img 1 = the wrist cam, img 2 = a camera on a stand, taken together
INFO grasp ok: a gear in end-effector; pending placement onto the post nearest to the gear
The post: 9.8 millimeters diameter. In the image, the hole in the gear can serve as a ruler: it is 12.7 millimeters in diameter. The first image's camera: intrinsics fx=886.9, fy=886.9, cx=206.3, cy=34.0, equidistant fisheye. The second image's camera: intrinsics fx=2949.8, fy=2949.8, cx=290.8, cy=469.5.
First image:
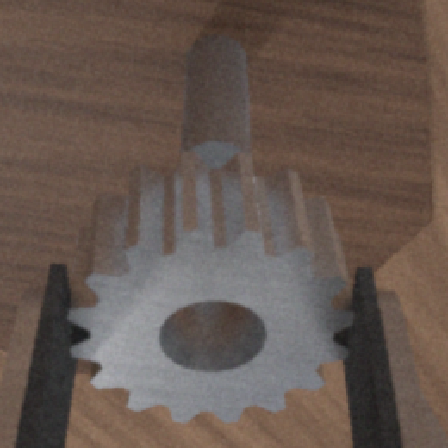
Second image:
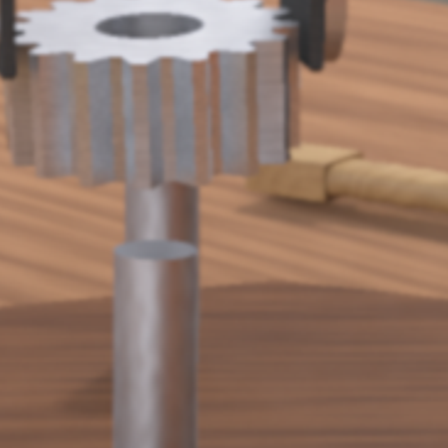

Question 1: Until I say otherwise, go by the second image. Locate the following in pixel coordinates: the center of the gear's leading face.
(154, 146)

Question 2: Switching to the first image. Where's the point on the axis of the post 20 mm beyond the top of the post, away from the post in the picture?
(214, 279)

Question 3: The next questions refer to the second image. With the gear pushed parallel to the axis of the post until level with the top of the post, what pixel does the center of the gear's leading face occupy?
(154, 238)

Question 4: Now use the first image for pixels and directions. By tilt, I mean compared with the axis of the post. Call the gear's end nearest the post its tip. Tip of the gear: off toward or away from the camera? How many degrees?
Away, 4°

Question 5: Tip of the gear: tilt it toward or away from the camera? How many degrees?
Toward, 4°

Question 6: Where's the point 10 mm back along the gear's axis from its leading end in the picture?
(211, 311)

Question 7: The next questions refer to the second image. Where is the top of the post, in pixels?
(155, 249)

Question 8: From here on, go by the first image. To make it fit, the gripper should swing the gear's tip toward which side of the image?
Right

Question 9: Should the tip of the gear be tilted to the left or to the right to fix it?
The tip should be tilted to the right.

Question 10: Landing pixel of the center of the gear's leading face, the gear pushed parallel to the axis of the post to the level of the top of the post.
(209, 199)

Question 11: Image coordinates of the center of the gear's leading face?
(208, 256)

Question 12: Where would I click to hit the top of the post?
(215, 169)

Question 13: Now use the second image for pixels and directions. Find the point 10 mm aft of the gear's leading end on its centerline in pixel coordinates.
(151, 62)

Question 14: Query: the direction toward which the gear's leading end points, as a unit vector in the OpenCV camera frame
[0.02, 0.92, 0.38]

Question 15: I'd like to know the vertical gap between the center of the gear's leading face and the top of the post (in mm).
11.0 mm

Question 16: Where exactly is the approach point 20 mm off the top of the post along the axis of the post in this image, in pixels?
(155, 78)

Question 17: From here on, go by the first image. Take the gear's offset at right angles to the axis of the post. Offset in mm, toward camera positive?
-5.5 mm

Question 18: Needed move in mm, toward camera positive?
5.5 mm

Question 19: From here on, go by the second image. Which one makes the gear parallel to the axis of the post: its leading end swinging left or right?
left

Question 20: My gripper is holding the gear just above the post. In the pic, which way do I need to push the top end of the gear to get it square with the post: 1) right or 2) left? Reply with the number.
1
